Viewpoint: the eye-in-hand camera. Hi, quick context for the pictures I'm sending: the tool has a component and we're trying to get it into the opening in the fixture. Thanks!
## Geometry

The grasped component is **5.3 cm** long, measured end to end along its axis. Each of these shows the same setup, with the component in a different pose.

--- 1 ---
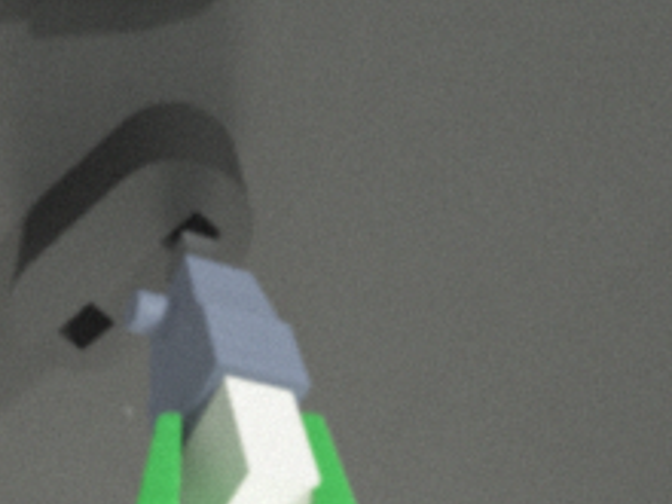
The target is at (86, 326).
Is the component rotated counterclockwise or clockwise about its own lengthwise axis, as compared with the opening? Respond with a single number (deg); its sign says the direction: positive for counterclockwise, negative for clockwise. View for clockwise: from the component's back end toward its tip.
+23
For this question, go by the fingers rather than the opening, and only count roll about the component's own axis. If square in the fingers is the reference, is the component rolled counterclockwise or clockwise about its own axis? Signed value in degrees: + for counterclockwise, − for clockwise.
-24
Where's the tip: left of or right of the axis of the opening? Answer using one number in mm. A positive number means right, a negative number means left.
+15.7
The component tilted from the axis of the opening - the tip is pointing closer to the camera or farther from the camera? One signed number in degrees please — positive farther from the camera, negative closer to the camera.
-5

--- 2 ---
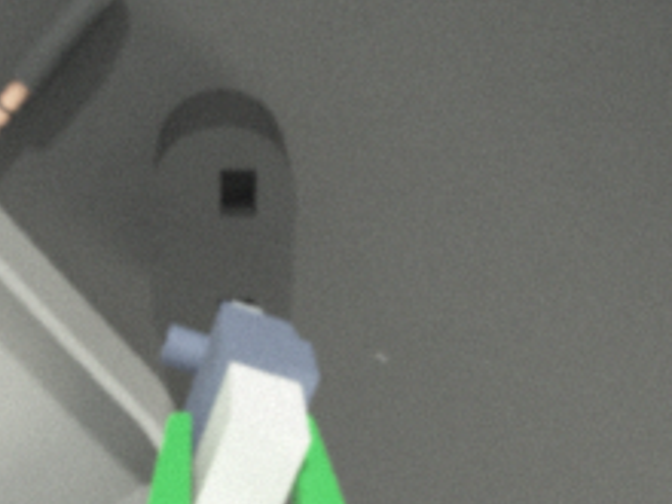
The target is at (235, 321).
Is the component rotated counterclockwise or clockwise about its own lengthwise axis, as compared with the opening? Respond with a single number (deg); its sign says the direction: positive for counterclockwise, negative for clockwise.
-19
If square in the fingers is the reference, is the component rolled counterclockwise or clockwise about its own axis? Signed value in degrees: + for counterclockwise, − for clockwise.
-19
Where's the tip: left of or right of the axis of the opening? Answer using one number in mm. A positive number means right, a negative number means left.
+0.7
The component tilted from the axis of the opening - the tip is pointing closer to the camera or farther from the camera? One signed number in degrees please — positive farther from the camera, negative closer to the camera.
+8

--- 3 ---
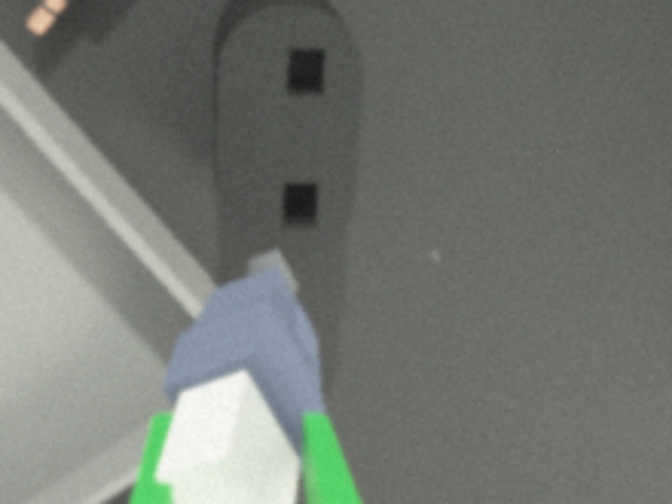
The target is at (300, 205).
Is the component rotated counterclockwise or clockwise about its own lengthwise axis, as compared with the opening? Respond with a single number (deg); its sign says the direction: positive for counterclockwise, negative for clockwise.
+29
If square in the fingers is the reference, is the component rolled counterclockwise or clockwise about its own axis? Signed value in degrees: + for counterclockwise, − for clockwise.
+29
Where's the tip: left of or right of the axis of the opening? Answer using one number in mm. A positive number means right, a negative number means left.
-6.0
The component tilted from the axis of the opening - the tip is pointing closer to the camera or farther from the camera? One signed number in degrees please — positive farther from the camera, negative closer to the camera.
-2

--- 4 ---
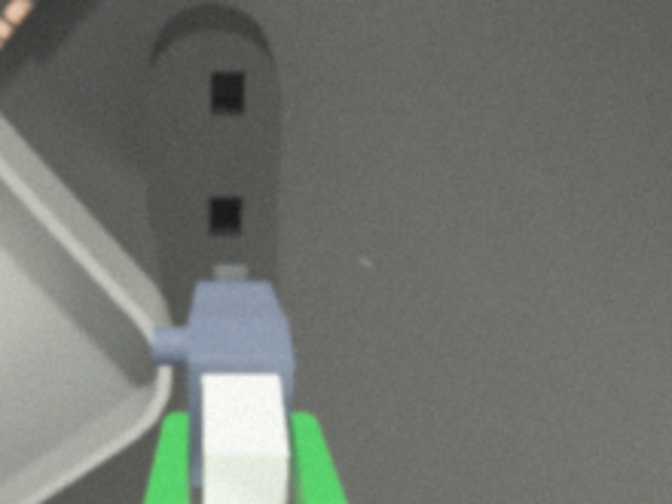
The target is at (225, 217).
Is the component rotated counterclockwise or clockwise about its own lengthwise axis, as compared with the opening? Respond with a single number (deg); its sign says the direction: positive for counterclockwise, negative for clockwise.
0
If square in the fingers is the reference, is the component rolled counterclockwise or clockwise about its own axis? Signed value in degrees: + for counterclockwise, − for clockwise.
0
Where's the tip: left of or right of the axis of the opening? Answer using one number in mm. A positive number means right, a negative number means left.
0.0
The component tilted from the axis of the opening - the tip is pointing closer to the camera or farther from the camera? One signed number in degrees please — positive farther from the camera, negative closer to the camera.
0

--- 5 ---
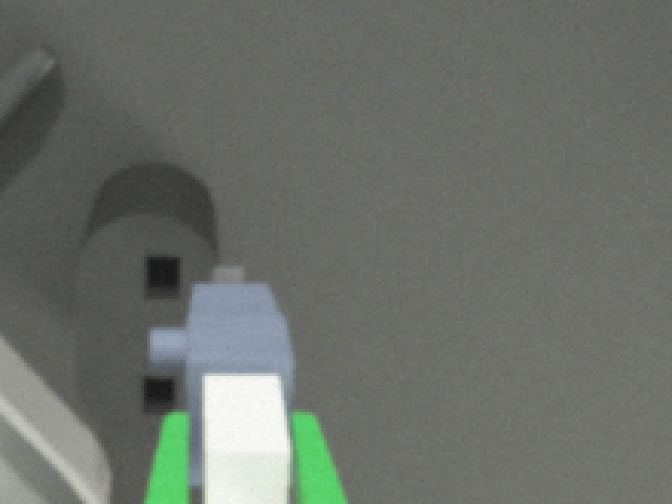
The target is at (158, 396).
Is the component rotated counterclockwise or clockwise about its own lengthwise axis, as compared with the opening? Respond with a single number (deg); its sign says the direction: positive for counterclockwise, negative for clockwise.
+2
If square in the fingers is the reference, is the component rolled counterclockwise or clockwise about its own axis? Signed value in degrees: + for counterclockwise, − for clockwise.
0
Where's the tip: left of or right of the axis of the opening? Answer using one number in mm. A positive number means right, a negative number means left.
+10.6
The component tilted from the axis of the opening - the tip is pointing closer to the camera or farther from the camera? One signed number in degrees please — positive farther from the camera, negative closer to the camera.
+1

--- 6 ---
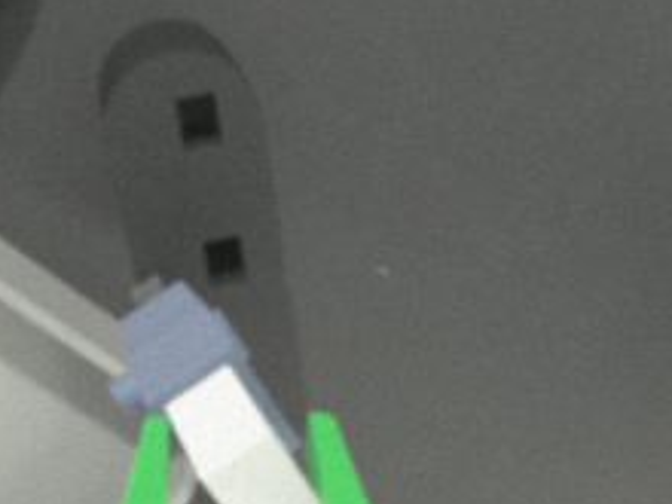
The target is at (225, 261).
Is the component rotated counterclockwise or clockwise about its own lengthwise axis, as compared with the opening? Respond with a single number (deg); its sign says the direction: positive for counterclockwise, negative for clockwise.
+21
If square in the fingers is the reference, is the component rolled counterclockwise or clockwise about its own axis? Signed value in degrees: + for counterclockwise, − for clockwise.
+31
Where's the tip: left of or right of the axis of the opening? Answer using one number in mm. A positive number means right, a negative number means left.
-11.6

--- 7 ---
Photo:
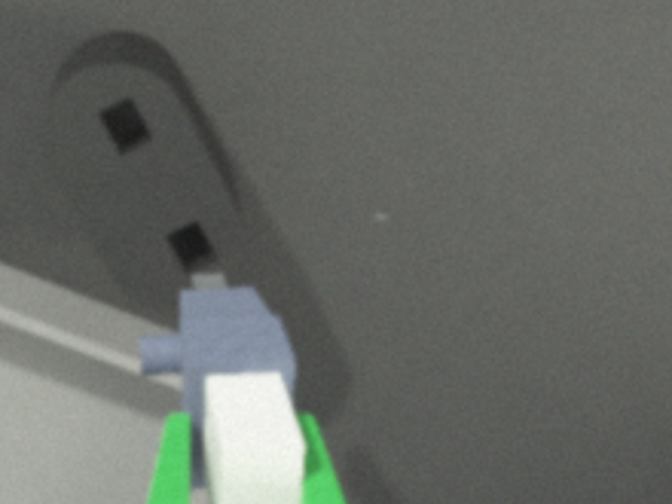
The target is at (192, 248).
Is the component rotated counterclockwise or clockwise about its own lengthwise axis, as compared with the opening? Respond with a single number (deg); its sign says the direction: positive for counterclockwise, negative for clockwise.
-27
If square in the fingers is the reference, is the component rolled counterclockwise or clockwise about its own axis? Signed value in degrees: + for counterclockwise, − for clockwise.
0
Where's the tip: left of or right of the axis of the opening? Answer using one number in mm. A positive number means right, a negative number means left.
+1.7
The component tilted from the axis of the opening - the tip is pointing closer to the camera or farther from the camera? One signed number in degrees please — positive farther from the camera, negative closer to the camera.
+1
